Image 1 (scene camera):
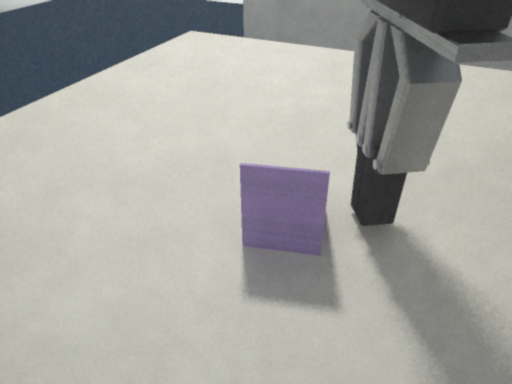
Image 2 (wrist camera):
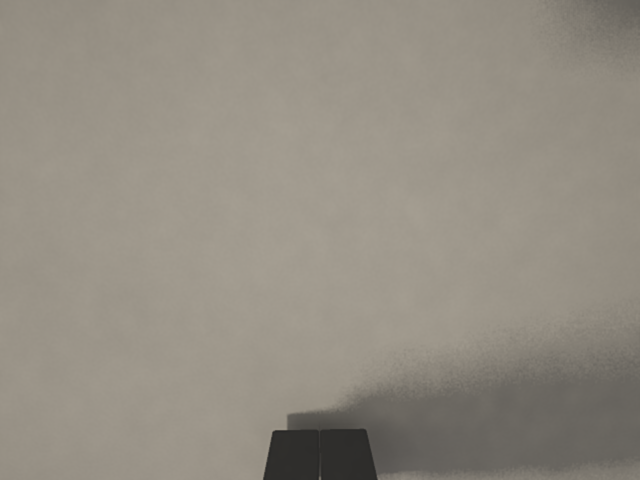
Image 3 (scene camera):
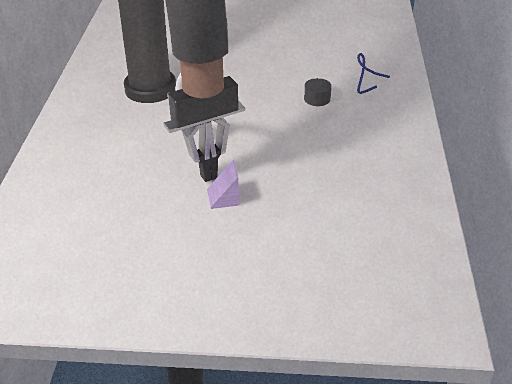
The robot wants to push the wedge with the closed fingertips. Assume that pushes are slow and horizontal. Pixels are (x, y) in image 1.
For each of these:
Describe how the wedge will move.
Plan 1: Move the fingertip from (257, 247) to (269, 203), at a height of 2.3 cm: It slides, and turns clockwise by about 20° (seen from above).
